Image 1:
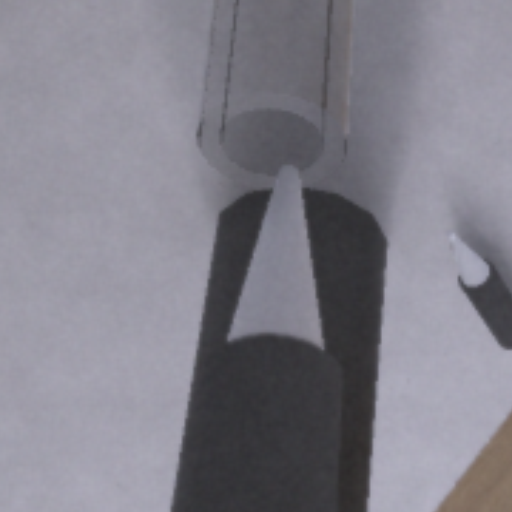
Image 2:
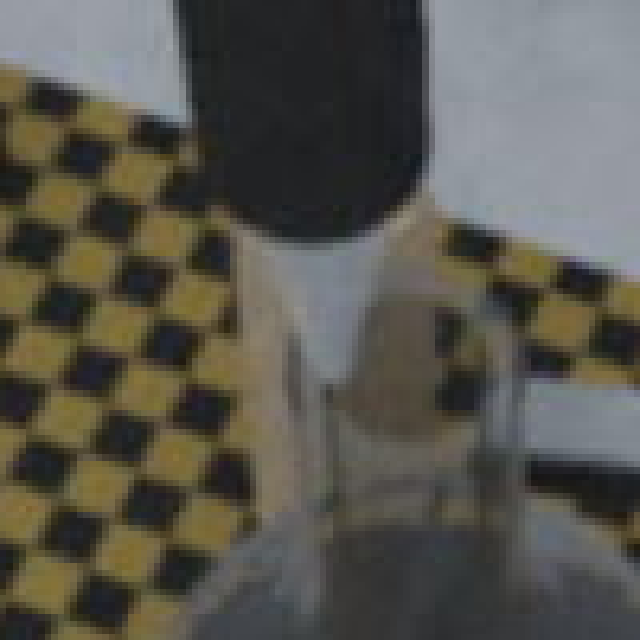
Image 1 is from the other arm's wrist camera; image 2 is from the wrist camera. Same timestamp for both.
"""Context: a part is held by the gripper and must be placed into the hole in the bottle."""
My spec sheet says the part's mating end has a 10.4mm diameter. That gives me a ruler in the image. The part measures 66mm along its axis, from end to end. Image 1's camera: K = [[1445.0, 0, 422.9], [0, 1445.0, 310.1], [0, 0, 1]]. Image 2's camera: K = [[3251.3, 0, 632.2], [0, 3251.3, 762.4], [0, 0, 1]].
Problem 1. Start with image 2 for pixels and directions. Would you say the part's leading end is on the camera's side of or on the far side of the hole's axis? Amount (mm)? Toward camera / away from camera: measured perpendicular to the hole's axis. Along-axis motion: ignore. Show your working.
Image 2: tip at (333, 371), hole at (405, 367)
Image 1: tip at (288, 171), hole at (272, 143)
Let g be the gap along the axis, d the offset away from image 2's camera, and s the offset to the right in image 2
s ≈ -4.7 mm
In image 2 it looks -0.1 mm out along the axis: 0.51 g + 0.86 d + 0.02 s = -0.1
In image 1 it looks 2.8 mm out along the axis: 0.77 g + 0.26 d - 0.58 s = 2.8
Solving: g = 0.1 mm, d = -0.1 mm
Answer: camera's side, 0.1 mm
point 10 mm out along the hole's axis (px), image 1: (265, 217)
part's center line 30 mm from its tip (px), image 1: (270, 409)
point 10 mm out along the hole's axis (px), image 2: (401, 285)
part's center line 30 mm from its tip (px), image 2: (309, 104)
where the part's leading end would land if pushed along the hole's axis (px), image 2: (333, 373)
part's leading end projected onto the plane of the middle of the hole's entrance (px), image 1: (288, 170)
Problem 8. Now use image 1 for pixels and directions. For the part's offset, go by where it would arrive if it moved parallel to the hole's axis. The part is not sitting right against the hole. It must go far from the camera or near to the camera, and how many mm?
Near to the camera, by 4.3 mm.
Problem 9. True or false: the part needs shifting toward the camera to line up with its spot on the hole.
True
